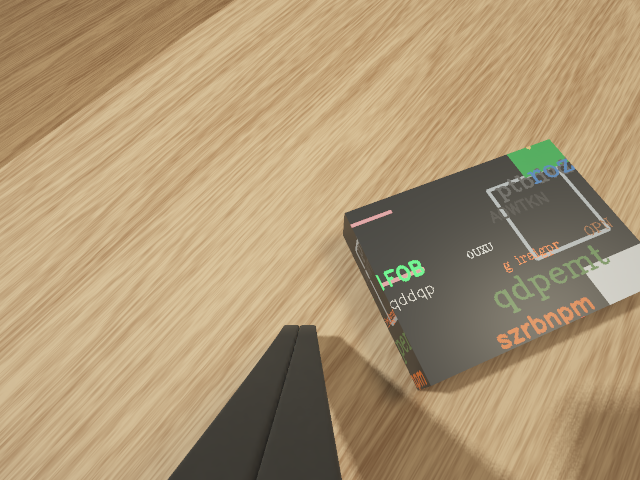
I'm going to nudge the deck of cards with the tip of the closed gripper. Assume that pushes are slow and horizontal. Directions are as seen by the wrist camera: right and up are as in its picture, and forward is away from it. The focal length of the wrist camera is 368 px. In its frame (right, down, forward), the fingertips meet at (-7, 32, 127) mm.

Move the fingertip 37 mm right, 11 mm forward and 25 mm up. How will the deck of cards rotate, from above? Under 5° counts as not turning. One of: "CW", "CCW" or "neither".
CW
